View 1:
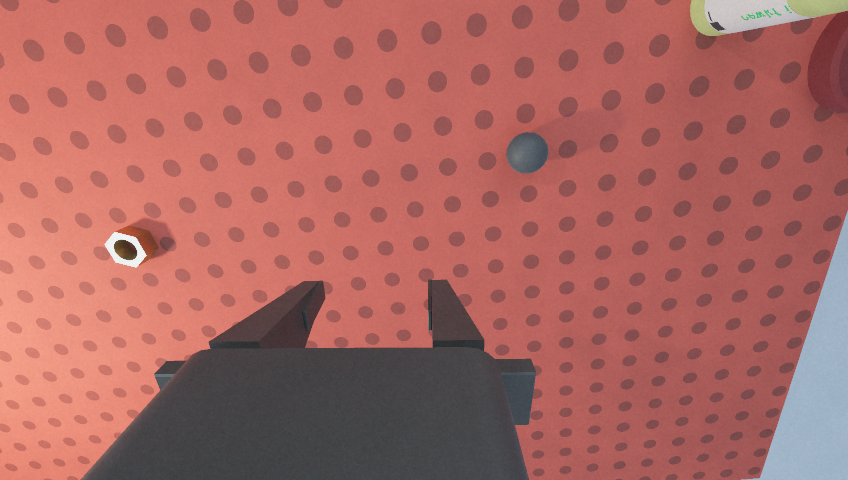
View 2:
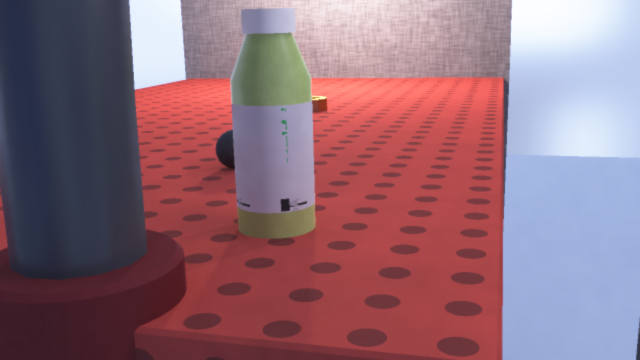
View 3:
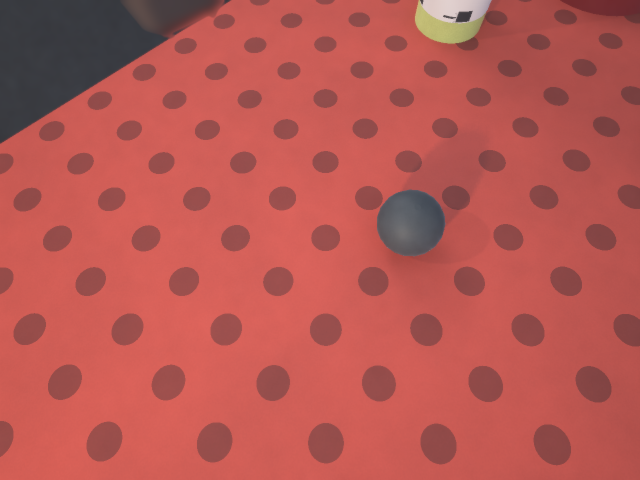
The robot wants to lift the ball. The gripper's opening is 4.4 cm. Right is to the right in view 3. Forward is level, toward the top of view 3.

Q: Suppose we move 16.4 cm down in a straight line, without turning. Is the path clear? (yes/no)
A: yes
